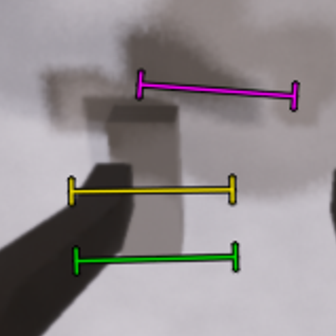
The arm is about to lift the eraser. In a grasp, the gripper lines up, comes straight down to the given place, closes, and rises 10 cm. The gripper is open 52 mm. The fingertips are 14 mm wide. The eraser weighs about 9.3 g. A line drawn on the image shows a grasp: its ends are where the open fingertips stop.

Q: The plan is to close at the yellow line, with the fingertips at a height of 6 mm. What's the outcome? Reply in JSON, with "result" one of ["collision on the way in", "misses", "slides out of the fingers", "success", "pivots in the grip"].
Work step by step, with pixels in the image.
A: Open fingertips: [71, 191] and [232, 189]
Way in: clear.
The fingers overlap it by 5 mm from their tips.
Width at the pads: 20 mm
Once gripped, the pads press on it head-on.
Weight: about 9.3 g
Center of mass: [148, 184], 2 mm horizontally from the middle of where it's gripped
The pads can hold that.
Answer: {"result": "success"}
